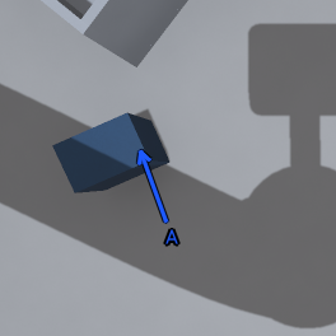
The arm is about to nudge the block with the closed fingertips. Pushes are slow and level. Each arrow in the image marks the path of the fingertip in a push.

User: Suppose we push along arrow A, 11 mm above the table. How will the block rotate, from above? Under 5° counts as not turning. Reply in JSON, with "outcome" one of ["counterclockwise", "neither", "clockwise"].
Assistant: {"outcome": "counterclockwise"}
